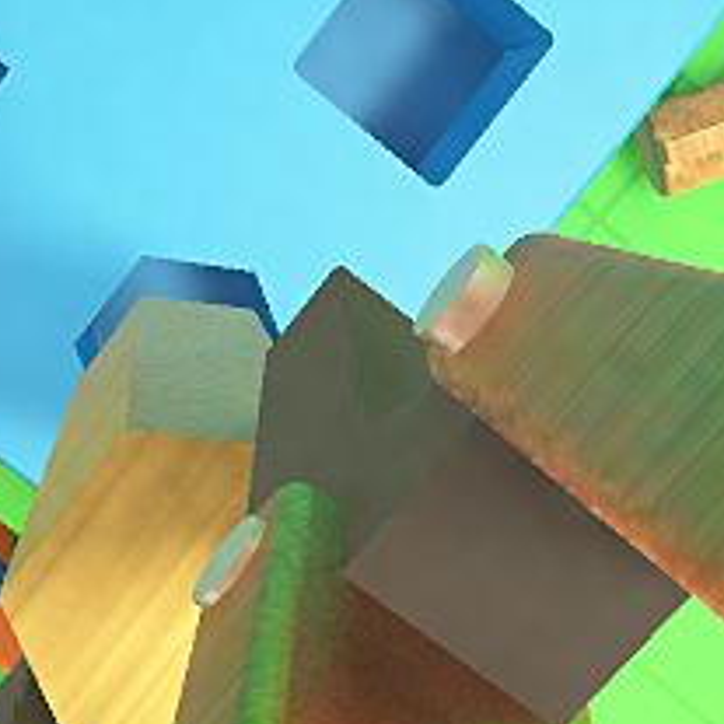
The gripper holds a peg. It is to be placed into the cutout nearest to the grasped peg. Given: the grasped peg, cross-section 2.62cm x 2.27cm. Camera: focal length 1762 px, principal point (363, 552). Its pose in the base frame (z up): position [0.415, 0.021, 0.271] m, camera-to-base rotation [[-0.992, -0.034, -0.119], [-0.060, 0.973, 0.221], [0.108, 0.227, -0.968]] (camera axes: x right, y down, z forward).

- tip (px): (186, 398)
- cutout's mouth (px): (186, 360)
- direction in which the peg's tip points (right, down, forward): [-0.11, -0.22, 0.97]
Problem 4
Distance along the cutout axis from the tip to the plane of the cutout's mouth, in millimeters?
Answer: Hard to tell from nearly end-on: about 10 to 35 mm. A side view would help.
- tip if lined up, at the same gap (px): (188, 387)
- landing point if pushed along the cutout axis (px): (184, 369)
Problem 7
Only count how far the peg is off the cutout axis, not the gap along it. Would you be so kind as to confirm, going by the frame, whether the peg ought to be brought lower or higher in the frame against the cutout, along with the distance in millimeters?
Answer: Higher, 1.3 mm
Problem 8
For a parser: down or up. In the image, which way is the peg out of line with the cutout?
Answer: down
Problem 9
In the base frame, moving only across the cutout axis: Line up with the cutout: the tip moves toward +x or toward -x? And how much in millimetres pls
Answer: -x, 0.2 mm
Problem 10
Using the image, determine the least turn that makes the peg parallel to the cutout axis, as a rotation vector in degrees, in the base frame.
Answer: [0, 0, 0]
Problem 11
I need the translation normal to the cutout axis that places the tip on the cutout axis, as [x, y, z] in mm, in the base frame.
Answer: [-0.2, -1.3, 0.0]
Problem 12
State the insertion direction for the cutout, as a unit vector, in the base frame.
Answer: [0.00, 0.00, -1.00]
